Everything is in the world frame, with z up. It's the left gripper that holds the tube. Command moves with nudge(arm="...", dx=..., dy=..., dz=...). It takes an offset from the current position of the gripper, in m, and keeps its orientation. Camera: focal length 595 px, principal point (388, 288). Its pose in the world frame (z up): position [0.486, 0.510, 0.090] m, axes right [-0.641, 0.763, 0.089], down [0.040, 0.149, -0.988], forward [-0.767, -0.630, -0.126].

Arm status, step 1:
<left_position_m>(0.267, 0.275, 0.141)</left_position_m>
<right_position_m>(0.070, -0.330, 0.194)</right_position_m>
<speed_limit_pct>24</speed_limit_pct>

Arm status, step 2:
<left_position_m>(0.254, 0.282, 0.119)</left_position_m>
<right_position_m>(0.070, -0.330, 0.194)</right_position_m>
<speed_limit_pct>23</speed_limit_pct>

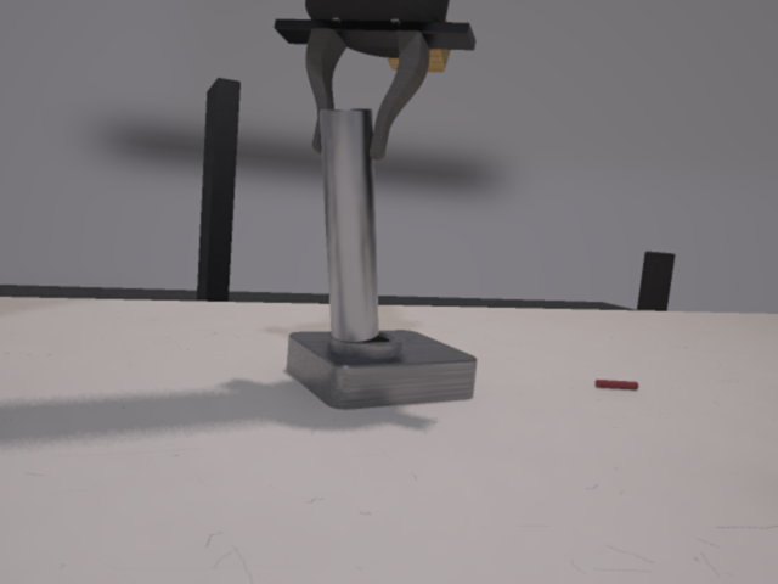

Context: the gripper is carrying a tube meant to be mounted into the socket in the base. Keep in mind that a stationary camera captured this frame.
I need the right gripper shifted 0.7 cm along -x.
nudge(arm="right", dx=-0.007, dy=0.000, dz=0.000)
